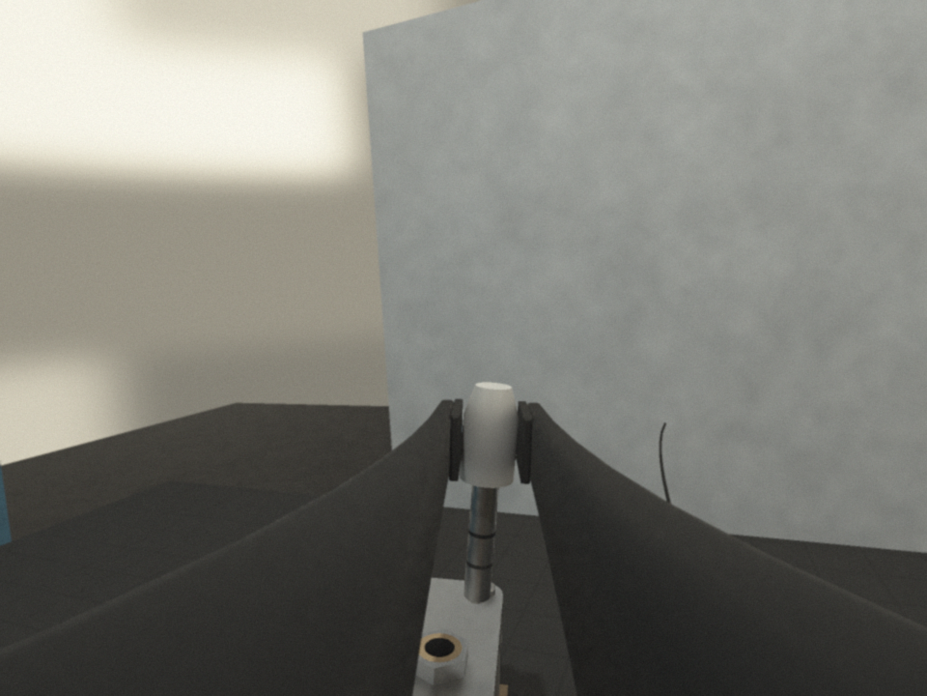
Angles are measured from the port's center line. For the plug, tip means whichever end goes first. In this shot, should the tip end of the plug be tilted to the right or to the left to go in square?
It should be tilted to the right.
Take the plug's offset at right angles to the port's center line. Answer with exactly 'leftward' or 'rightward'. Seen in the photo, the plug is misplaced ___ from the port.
rightward
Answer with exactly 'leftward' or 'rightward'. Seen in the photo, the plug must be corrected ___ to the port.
leftward
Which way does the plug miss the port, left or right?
right
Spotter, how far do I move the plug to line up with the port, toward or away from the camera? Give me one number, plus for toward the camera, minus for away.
+5.2 mm
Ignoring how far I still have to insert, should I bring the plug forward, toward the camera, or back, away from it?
I should bring it forward.
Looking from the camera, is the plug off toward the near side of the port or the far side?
Far side
